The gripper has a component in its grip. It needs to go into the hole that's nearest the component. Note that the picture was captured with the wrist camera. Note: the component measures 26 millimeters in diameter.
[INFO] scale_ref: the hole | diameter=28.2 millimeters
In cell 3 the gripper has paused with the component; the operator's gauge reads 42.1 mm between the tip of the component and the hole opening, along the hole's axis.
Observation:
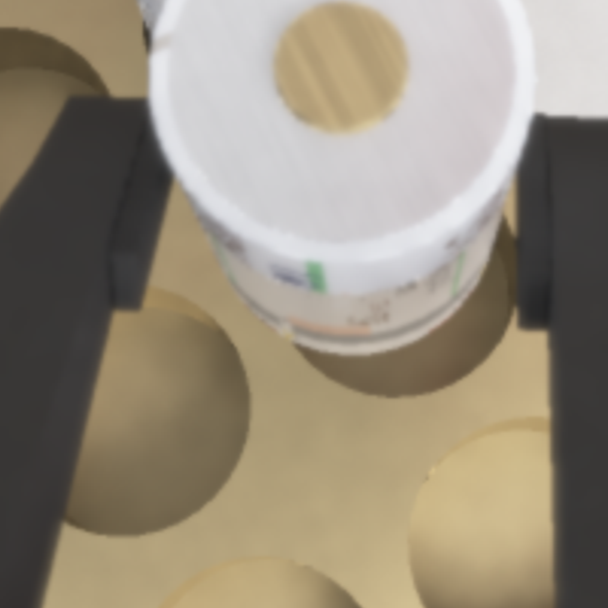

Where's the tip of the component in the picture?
(353, 213)
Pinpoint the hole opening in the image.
(395, 272)
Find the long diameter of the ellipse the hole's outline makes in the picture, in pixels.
249
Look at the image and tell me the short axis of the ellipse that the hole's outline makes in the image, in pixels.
244
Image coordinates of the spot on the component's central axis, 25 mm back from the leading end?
(348, 153)
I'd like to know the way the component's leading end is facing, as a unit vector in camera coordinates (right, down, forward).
[0.03, 0.21, 0.98]
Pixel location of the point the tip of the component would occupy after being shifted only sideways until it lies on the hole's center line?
(402, 199)
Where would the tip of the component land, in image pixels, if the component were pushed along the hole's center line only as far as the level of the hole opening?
(355, 284)
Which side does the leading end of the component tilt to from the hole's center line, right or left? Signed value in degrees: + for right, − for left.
1
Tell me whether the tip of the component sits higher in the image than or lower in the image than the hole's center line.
lower
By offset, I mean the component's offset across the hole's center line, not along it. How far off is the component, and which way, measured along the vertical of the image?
1 mm toward the bottom
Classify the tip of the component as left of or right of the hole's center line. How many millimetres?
4 mm left
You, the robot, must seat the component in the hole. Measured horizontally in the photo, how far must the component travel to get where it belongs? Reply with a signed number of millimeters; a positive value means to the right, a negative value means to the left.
+4 mm
